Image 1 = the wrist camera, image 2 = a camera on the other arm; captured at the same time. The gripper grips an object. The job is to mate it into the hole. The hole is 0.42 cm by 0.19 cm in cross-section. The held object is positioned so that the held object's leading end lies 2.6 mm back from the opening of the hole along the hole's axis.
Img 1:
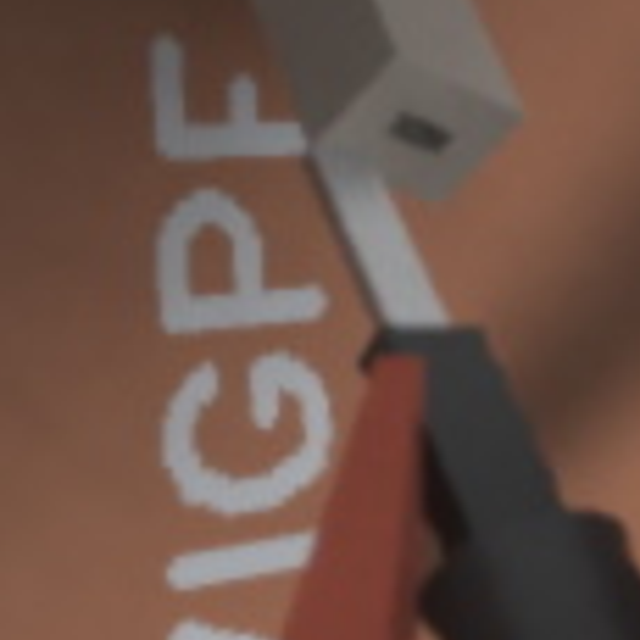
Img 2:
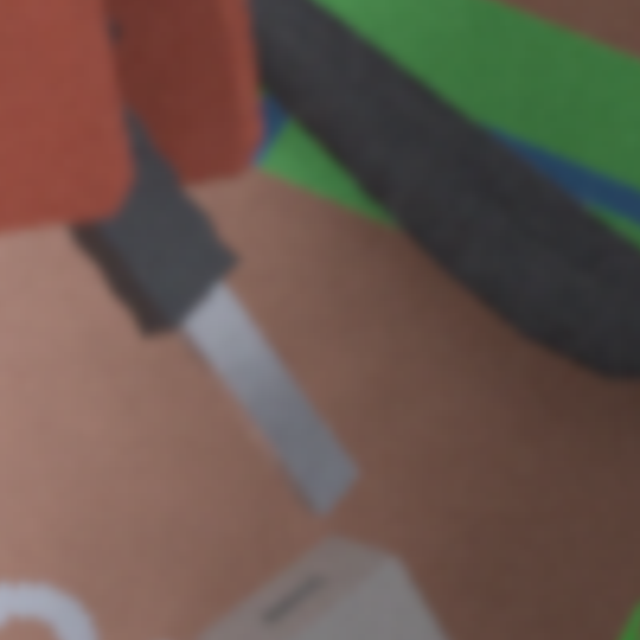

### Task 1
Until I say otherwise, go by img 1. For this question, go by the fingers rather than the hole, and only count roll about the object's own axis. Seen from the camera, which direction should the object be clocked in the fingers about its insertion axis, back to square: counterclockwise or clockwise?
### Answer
counterclockwise
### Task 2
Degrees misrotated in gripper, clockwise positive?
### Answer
+27°
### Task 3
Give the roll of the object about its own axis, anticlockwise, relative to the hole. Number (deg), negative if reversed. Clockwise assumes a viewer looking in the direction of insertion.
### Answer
17
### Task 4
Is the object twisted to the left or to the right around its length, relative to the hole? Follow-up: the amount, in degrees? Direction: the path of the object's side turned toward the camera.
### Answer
17° left
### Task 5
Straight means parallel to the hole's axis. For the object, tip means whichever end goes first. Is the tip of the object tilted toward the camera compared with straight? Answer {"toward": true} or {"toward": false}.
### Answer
{"toward": true}
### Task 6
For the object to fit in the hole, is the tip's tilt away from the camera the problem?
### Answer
No
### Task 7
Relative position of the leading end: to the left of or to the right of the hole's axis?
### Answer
left
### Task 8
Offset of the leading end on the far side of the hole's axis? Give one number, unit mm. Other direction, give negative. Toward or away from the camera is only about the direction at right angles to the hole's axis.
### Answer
-3.8
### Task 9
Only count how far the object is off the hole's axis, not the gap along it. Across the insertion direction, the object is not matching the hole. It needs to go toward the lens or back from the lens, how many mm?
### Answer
Back from the lens, 3.8 mm.
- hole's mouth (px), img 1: (419, 133)
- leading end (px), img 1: (332, 153)
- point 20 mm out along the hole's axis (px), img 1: (523, 379)
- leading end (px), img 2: (334, 495)
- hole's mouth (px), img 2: (292, 600)
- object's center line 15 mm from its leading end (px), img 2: (189, 295)
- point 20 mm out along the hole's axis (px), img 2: (118, 309)
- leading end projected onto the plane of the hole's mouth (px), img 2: (356, 532)
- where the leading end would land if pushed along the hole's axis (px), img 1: (321, 123)
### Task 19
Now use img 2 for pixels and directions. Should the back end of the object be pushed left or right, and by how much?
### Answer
Right, 5°
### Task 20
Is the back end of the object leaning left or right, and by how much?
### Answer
Left, 5°
